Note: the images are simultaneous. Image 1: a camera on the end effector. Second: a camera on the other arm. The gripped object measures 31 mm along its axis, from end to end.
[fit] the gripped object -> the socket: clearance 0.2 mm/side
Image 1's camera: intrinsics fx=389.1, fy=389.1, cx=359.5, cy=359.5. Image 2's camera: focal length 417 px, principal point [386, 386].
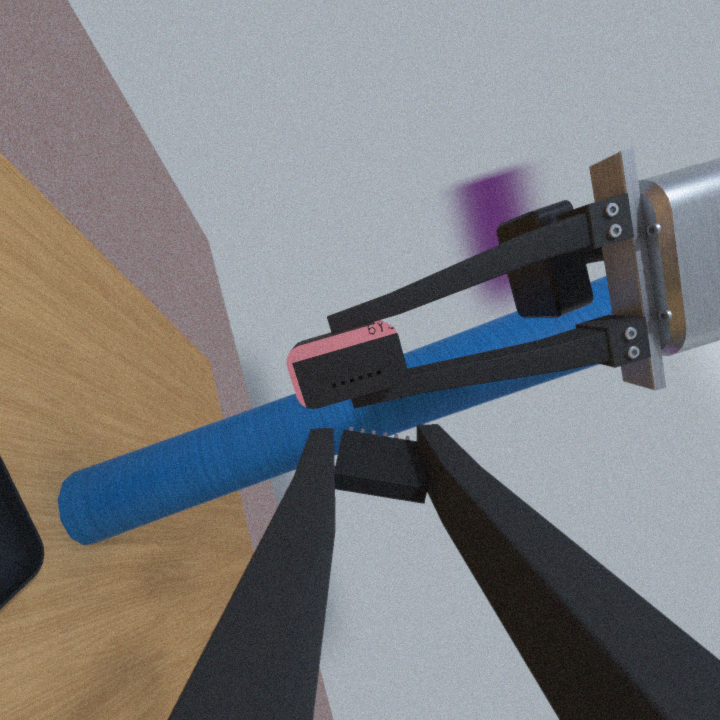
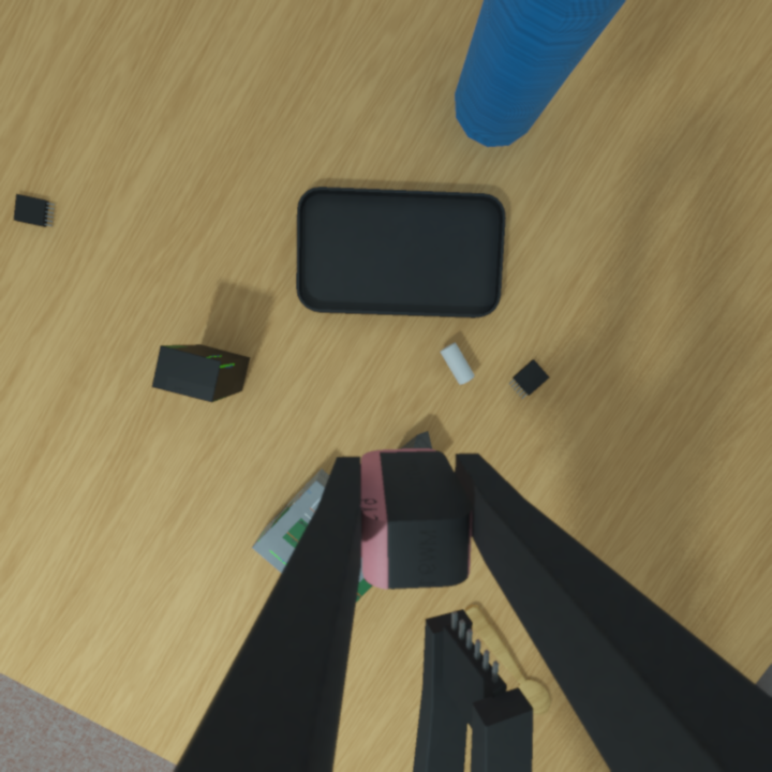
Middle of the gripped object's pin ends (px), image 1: [379, 433]
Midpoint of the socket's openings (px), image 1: [356, 379]
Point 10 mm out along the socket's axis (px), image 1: [358, 385]
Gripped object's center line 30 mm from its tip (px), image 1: [379, 486]
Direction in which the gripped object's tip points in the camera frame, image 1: [0.05, -0.23, 0.97]
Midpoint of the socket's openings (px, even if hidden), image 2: [431, 536]
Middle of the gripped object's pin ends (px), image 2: [474, 635]
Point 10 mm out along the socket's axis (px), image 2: [431, 570]
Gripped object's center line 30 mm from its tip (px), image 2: [470, 711]
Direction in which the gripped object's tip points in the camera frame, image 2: [-0.03, -0.94, -0.33]
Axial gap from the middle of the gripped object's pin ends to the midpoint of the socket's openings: 29 mm
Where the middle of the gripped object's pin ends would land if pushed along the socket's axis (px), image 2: [477, 540]
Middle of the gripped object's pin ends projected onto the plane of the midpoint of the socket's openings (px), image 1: [370, 406]
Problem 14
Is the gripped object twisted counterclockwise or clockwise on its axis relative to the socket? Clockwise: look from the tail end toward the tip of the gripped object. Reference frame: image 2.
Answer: Clockwise
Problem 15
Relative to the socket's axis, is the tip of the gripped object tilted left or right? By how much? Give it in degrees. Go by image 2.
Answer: 0°
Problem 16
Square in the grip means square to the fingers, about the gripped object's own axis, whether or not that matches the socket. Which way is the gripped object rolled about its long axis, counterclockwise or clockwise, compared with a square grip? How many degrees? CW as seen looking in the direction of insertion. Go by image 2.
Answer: Clockwise, 9°
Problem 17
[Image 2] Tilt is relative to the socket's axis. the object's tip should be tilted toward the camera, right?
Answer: no
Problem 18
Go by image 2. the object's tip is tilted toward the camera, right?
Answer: yes
